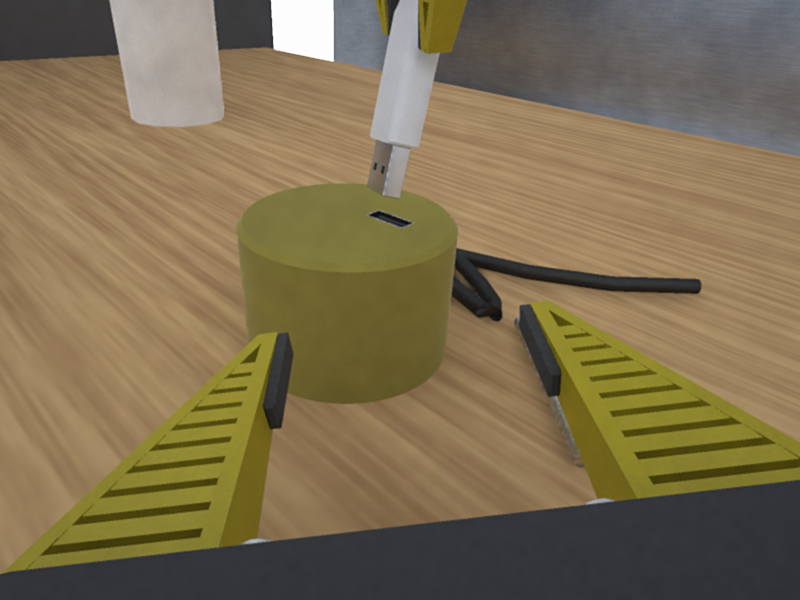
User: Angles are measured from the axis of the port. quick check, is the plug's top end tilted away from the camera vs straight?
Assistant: yes
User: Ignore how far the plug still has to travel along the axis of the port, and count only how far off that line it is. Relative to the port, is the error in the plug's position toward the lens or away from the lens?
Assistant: Toward the lens
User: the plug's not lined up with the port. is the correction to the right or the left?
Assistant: to the right
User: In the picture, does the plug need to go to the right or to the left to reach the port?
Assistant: It needs to go to the right.
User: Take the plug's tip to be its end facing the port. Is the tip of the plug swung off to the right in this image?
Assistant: No.
